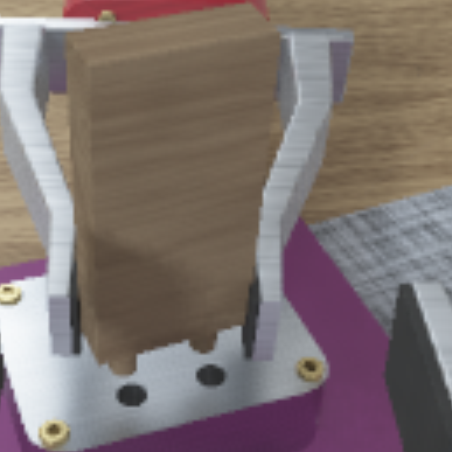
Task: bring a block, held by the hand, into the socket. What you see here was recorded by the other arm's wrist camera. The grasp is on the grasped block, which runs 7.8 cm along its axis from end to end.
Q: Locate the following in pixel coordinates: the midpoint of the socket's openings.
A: (171, 385)

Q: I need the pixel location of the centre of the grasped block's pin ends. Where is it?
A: (163, 357)

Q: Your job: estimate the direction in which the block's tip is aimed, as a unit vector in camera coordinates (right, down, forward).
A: [-0.04, 0.74, 0.67]

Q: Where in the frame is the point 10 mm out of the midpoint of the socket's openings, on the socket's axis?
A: (173, 354)

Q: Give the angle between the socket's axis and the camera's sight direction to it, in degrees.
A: 42.6°

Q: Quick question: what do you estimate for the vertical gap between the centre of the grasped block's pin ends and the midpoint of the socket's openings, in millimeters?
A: 9 mm

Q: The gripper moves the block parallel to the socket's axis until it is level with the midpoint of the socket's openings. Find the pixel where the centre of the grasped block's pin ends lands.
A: (162, 384)

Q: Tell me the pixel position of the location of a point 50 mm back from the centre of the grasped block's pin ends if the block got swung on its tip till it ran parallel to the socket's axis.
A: (168, 168)

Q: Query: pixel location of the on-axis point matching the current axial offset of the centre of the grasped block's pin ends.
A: (172, 357)

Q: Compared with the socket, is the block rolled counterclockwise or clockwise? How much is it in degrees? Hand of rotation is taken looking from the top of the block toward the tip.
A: counterclockwise, 3.7°

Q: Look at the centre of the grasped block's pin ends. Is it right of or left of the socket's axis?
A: left

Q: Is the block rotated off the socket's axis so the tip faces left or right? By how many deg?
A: left, 0.3°

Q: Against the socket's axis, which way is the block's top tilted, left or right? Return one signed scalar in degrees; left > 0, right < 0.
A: -0.3

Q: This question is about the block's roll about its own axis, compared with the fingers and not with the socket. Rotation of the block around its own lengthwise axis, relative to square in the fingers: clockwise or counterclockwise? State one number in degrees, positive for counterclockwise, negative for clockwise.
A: 22.9
